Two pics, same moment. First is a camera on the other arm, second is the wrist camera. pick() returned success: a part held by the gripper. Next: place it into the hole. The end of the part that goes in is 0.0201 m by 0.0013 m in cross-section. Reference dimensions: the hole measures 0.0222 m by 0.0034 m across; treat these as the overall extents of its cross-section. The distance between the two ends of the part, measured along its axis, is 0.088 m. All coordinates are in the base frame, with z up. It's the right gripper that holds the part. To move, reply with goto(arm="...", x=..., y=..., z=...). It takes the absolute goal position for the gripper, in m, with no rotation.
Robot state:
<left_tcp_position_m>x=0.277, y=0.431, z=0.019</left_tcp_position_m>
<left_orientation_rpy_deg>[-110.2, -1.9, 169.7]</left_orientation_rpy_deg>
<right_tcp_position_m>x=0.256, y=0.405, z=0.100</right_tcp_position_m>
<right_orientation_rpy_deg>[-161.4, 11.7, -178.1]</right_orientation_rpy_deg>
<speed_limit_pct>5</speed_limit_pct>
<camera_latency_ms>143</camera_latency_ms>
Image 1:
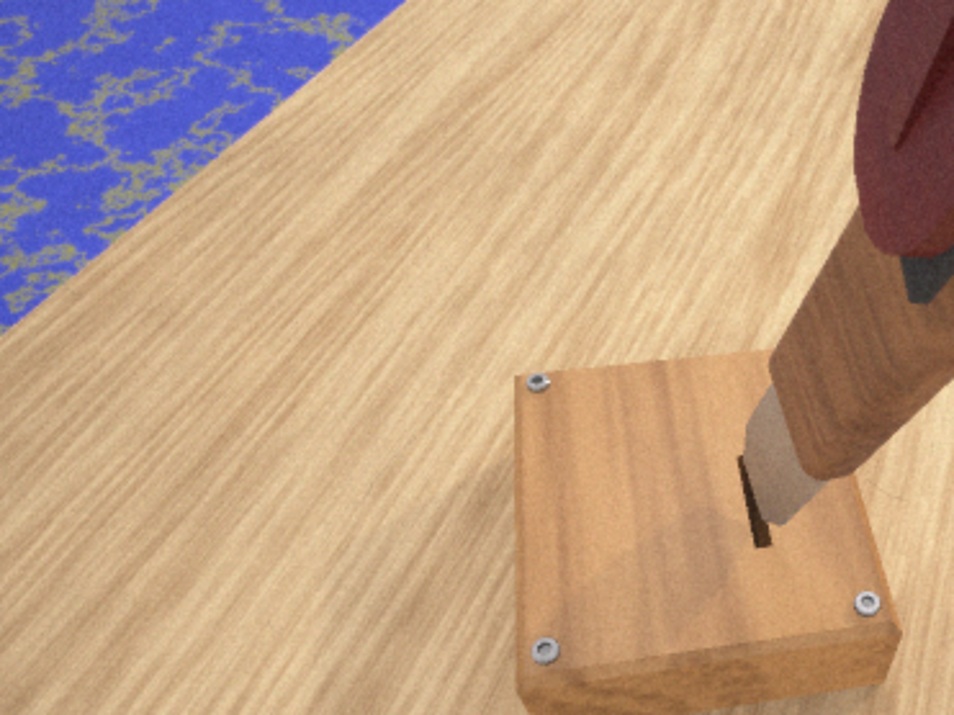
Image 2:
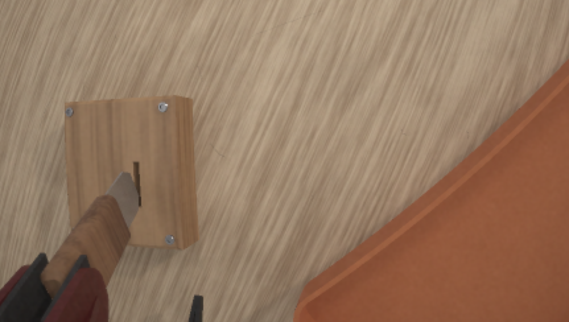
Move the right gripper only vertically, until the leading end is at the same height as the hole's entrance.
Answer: goto(arm="right", x=0.256, y=0.405, z=0.097)
